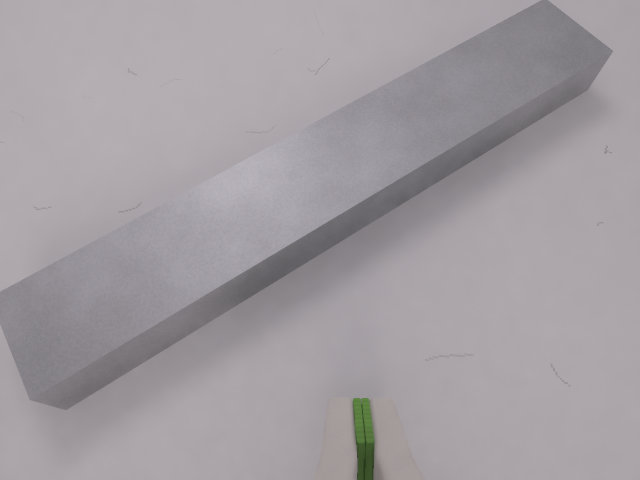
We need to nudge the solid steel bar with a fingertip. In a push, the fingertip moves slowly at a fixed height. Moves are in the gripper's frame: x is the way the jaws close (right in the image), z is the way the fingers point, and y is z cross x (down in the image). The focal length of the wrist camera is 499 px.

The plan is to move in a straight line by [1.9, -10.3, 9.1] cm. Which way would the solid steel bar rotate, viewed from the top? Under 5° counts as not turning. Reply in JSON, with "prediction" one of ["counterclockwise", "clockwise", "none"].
{"prediction": "counterclockwise"}
